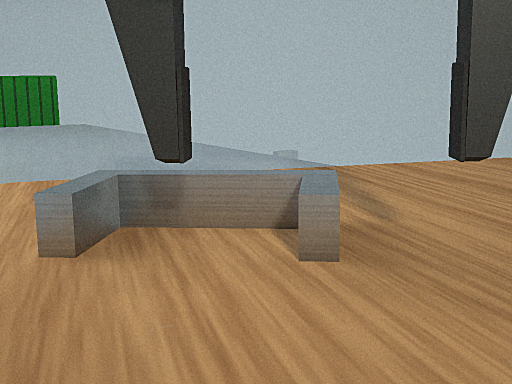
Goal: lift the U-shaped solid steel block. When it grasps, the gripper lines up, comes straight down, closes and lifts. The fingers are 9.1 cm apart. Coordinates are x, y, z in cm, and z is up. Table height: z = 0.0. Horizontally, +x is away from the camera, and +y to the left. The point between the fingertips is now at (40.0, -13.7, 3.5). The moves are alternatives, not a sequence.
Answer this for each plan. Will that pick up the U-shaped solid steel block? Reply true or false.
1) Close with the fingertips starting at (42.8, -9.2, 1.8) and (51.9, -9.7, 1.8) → true
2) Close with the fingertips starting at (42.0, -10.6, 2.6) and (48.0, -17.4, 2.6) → false
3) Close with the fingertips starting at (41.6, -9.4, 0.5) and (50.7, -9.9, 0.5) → true
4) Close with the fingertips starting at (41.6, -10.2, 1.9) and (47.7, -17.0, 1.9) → true
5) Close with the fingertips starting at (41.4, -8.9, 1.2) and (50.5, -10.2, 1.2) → true
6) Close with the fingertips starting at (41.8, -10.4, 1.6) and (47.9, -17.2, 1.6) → true
